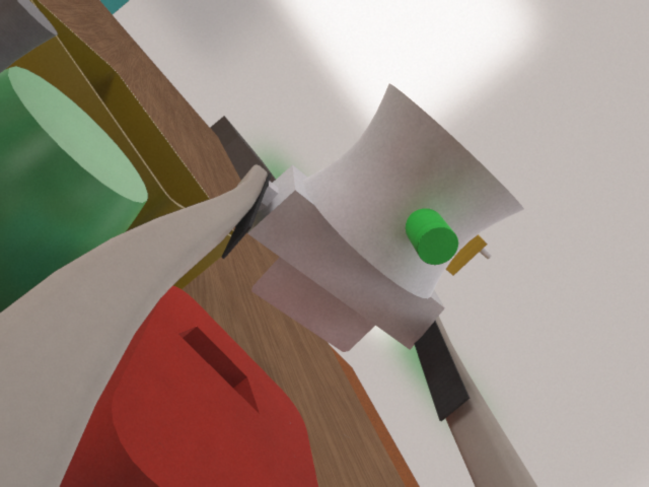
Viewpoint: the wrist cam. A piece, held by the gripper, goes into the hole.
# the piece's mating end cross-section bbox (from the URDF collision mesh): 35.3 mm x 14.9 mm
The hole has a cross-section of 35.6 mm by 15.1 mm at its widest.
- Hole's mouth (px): (221, 363)
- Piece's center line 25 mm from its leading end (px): (355, 249)
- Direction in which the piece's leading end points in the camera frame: [-0.66, 0.70, 0.28]
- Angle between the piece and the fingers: 90°
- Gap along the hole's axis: 30 mm
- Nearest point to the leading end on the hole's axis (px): (296, 302)
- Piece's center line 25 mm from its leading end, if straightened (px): (363, 255)
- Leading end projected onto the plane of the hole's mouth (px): (220, 372)
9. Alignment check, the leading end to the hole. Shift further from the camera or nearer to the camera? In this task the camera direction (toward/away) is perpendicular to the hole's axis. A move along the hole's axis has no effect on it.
Further
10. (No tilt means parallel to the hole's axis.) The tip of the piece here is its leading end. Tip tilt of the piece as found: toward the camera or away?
As found, the tip is tilted 15° away from the camera.
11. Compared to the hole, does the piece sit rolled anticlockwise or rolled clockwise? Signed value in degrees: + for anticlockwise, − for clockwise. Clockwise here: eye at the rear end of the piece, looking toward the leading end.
+6
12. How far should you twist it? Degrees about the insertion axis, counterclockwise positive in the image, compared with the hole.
-6
